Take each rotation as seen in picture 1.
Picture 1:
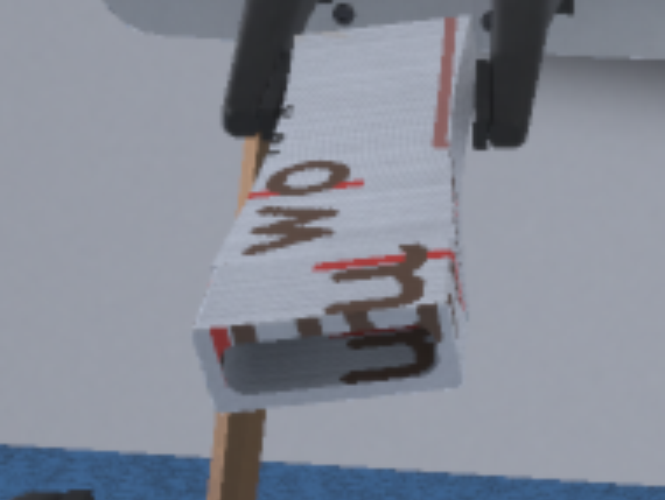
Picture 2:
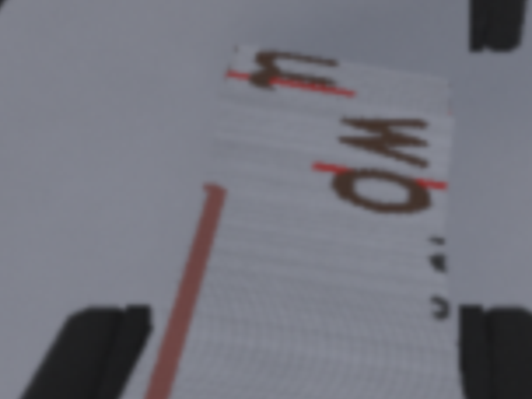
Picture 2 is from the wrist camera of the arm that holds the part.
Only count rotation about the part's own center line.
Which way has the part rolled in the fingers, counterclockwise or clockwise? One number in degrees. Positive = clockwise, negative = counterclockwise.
-10
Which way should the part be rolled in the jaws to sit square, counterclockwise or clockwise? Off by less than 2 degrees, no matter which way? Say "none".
clockwise
